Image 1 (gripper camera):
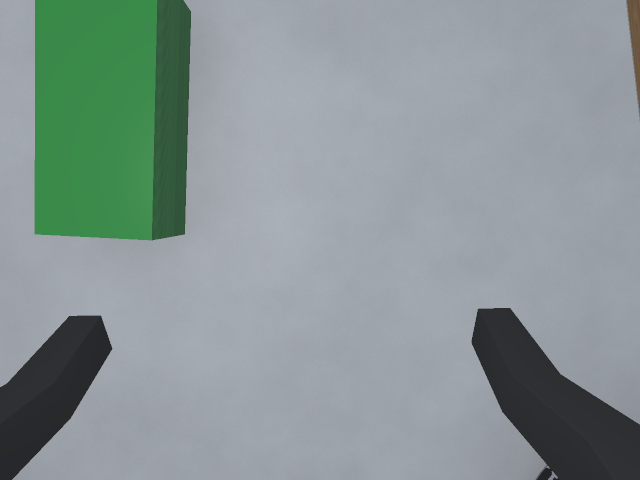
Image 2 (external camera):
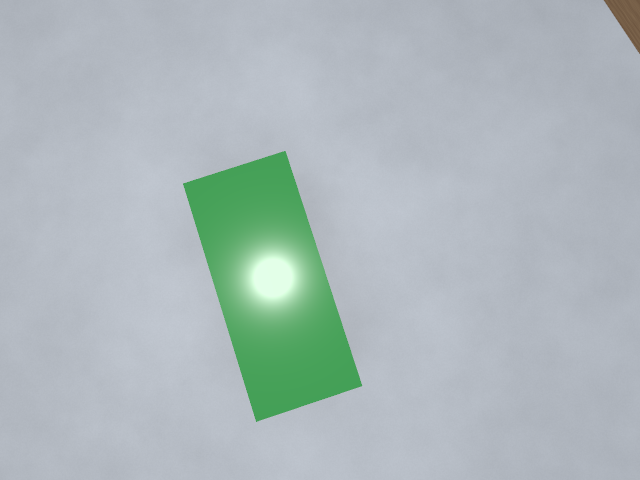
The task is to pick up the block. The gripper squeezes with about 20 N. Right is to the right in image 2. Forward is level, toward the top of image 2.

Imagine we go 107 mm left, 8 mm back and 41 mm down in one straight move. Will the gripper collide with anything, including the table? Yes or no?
No
